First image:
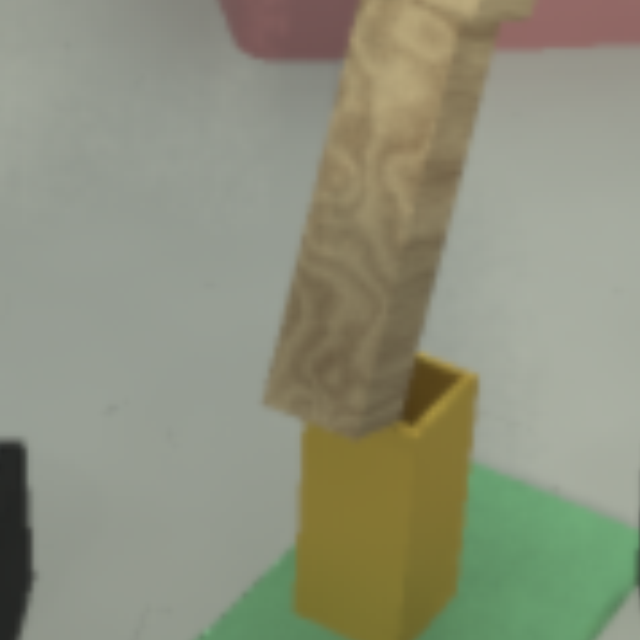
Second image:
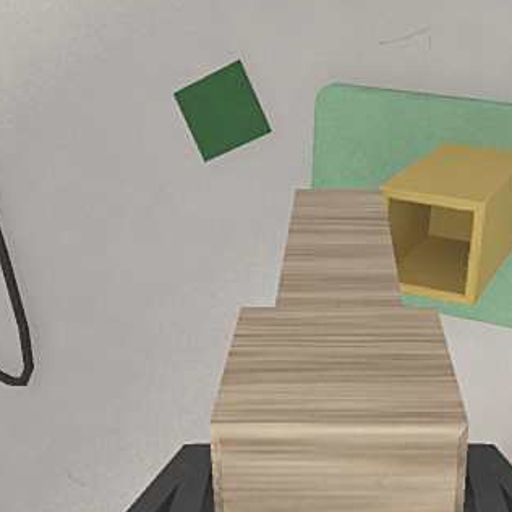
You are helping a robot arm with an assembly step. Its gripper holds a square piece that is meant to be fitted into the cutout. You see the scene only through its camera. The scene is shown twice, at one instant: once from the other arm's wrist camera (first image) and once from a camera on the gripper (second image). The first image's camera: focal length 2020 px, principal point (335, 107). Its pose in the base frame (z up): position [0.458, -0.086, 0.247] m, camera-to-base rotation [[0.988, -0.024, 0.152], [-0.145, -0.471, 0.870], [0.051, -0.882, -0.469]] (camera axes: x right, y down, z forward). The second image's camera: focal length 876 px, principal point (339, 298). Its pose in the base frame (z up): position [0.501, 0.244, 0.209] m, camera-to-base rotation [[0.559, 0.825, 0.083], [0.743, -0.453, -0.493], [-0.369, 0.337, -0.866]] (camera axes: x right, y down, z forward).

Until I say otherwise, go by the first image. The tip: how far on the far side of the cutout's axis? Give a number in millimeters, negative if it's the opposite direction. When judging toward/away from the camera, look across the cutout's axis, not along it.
-14

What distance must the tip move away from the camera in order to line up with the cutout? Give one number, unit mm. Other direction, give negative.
14

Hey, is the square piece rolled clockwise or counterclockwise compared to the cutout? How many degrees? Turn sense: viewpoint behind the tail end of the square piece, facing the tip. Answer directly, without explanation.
3° counterclockwise

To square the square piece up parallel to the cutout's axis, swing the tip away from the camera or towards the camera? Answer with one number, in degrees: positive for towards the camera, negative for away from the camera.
-19

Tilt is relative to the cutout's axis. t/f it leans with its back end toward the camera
false

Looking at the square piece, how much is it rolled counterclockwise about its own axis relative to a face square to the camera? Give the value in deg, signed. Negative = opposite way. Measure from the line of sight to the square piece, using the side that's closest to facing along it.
-22

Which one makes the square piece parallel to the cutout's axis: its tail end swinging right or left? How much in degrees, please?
10° left

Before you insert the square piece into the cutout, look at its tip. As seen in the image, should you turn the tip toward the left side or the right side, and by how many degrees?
The right side, 10 degrees
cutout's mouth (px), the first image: (393, 381)
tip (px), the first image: (331, 412)
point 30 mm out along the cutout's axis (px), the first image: (405, 226)
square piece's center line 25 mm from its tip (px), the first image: (368, 262)
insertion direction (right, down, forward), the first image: [-0.05, 0.88, 0.47]
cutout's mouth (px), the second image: (426, 247)
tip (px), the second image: (339, 230)
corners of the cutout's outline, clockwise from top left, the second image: (388, 198), (473, 212), (464, 295), (381, 280)
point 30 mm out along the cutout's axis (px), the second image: (374, 299)
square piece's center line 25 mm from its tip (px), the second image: (339, 274)
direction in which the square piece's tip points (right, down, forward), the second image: [0.00, -0.37, 0.93]
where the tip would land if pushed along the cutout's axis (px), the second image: (345, 225)
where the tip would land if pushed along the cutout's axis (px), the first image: (330, 429)

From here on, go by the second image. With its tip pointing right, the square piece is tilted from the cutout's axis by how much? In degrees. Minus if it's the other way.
-22

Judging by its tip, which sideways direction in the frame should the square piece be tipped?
Right

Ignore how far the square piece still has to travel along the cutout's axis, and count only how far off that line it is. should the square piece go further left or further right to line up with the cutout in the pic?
further right

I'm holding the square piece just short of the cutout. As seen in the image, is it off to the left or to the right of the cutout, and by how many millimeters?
To the left, 17 mm

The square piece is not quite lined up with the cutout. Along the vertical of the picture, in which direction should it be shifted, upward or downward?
Downward

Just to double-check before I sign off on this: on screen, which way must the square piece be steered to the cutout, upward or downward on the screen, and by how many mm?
Downward, 2 mm
